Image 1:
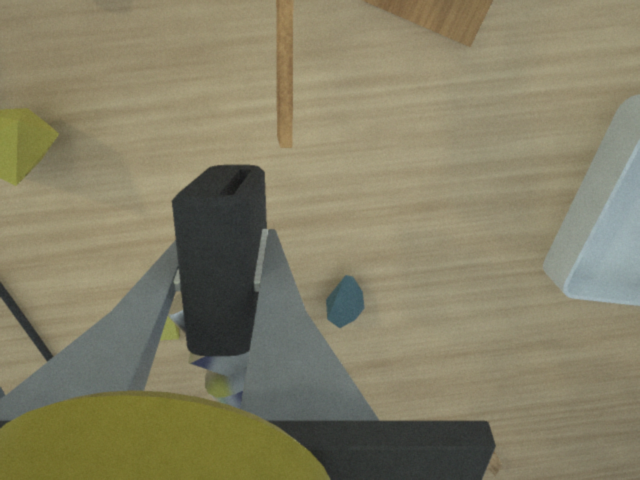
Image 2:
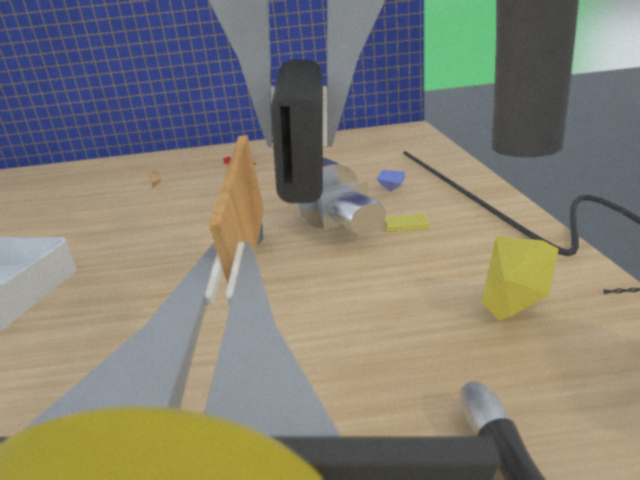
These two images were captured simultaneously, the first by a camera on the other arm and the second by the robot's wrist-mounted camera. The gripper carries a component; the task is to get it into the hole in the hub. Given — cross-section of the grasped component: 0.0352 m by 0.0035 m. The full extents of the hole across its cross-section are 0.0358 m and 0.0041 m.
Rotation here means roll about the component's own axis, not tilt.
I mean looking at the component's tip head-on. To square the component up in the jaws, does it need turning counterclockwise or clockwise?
Counterclockwise
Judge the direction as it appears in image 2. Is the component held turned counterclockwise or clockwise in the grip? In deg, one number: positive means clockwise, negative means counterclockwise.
-6
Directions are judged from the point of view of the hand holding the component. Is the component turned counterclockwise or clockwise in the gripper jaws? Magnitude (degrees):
Counterclockwise, 6 degrees
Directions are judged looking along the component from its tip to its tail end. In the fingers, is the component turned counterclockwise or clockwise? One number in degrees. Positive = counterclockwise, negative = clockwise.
-6
